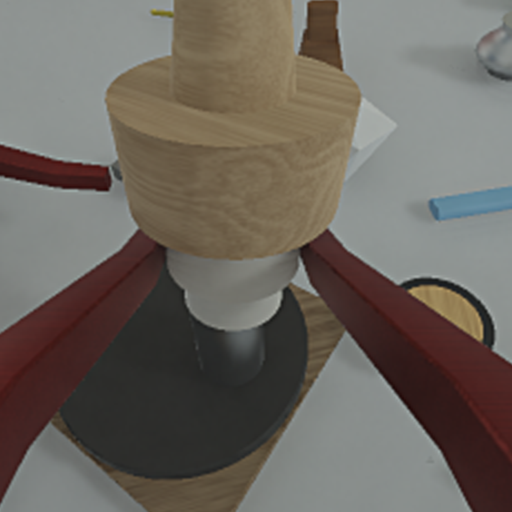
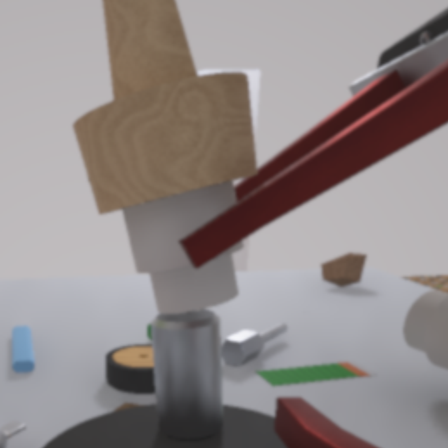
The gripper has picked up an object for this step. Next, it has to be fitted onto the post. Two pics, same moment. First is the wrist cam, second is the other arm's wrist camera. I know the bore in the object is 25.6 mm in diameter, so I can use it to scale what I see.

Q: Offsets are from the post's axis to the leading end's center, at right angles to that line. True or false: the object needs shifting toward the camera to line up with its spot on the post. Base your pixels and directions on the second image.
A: True
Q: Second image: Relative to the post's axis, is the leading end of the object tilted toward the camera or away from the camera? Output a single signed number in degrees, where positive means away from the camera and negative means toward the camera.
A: -1
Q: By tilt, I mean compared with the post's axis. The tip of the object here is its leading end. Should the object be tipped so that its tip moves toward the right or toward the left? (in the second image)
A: Its tip should move toward the left.
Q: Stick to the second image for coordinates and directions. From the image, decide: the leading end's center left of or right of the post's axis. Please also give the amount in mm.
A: Right, 5 mm
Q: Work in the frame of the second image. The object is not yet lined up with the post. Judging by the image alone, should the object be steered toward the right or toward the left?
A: Toward the left
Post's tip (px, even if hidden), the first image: [223, 286]
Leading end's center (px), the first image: [233, 293]
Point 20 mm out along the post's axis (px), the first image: [219, 244]
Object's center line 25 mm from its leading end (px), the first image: [233, 228]
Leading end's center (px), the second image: [197, 302]
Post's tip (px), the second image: [185, 315]
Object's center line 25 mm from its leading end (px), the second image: [183, 231]
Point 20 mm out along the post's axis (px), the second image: [182, 257]
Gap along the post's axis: 3 mm
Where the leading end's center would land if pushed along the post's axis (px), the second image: [198, 311]
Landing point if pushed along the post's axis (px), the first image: [233, 300]
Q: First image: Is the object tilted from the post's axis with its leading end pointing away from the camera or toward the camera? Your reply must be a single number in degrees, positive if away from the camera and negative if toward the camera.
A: -8
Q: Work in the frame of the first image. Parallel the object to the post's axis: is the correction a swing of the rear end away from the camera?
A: No
